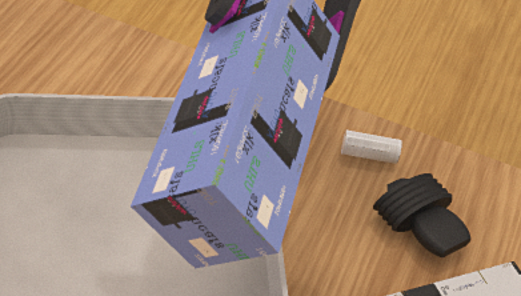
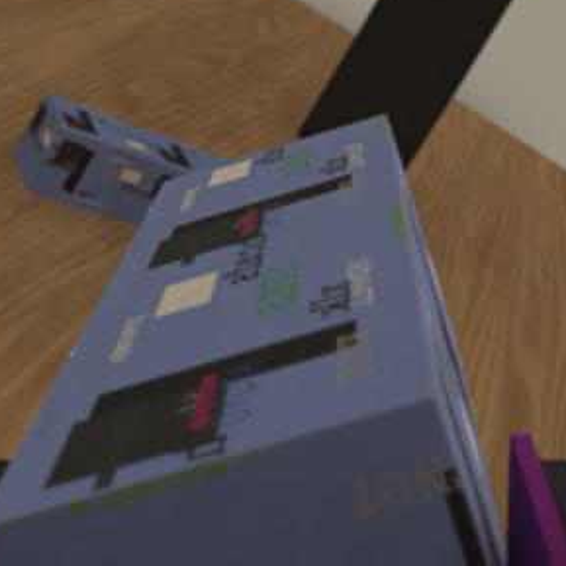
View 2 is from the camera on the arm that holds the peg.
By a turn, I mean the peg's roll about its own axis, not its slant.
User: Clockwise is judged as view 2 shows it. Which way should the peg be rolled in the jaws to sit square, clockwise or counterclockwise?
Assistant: clockwise
